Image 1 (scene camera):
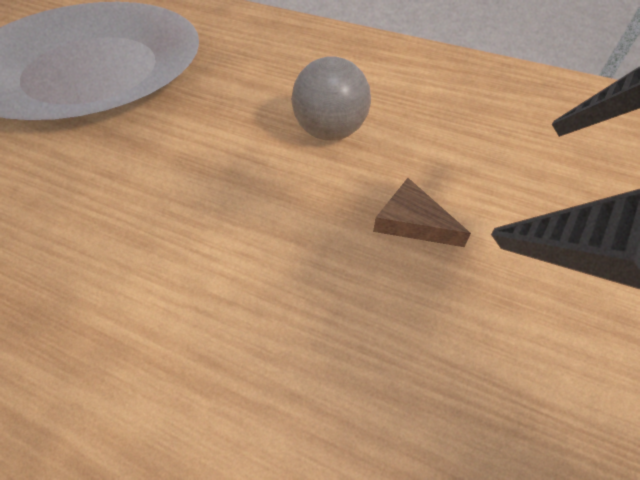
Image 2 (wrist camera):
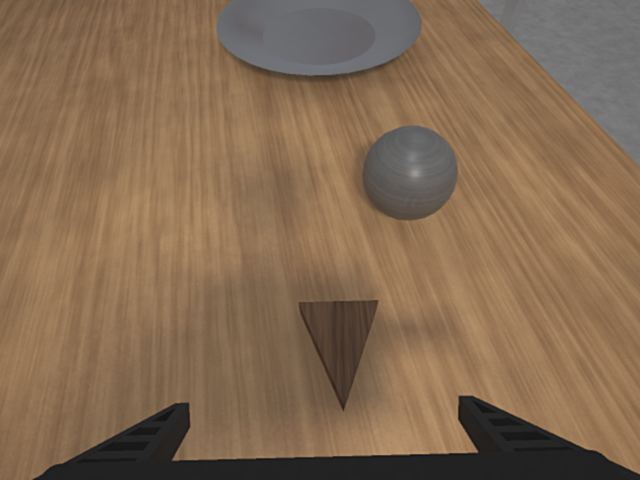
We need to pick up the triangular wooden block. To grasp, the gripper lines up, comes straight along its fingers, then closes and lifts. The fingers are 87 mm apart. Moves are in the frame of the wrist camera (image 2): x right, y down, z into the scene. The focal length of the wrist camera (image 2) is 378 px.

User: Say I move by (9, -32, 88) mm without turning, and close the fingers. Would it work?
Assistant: No

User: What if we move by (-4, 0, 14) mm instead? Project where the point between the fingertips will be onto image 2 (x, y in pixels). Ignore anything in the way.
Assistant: (312, 393)
